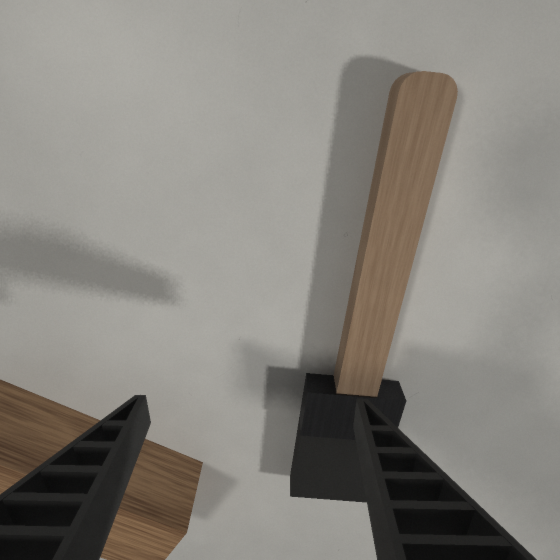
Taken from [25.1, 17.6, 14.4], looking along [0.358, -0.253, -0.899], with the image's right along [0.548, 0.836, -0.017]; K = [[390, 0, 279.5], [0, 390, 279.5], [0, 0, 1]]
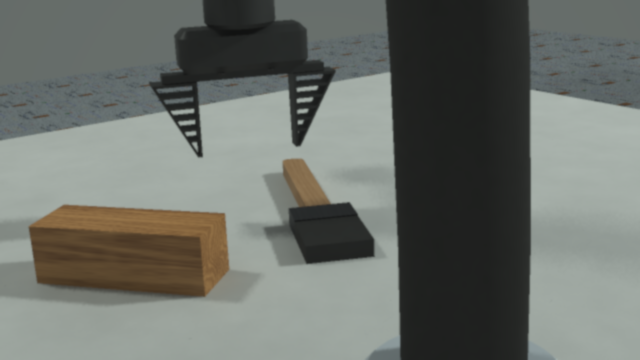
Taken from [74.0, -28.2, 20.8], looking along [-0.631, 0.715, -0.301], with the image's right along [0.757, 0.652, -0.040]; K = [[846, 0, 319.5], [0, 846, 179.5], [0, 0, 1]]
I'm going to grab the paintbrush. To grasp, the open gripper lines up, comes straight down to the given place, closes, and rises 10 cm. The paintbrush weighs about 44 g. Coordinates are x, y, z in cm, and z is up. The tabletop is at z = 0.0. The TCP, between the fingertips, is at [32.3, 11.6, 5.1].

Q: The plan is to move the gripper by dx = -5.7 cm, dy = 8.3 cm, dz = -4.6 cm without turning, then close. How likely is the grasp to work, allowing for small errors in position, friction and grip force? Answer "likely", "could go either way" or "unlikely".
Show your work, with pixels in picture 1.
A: Open fingertips: [271, 86] and [479, 87]
Their height above the table: 0.5 cm
Way in: clear.
The fingers overlap it by 0.7 cm from their tips.
Width at the pads: 1.7 cm
Once gripped, the pads press on it head-on.
Weight: about 44 g
Center of mass: [357, 373], 11.4 cm horizontally from the middle of where it's gripped
The pads can hold that.
Answer: likely

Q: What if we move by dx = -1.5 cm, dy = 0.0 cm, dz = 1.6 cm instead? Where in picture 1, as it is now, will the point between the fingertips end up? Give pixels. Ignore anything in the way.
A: [215, 418]

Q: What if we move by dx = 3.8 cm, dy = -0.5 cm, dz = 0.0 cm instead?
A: [301, 483]

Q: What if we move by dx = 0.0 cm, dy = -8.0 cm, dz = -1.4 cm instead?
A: [92, 465]
